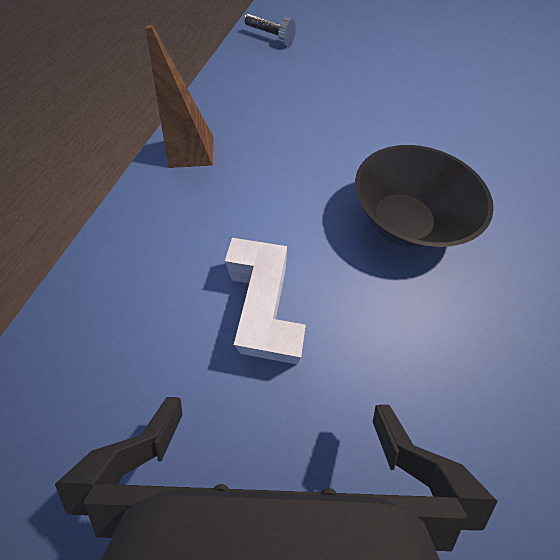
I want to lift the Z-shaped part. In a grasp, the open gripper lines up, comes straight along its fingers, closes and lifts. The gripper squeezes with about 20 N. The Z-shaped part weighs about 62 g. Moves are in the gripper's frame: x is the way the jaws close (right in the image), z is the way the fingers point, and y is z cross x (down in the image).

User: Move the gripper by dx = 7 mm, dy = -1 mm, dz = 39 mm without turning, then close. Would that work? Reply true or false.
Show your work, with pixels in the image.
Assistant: Open fingertips: [214, 357] and [364, 362]
Their height above the table: 9 mm
Way in: clear.
The fingers overlap it by 8 mm from their tips.
They meet a corner or a slope.
That's too steep for friction to hold.
Answer: false

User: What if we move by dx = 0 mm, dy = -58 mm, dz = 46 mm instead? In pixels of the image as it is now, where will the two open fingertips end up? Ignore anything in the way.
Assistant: [201, 272] and [363, 278]

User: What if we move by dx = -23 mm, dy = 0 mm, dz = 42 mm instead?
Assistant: [171, 354] and [318, 359]

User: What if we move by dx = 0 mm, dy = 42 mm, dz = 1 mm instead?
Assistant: [189, 462] and [362, 468]
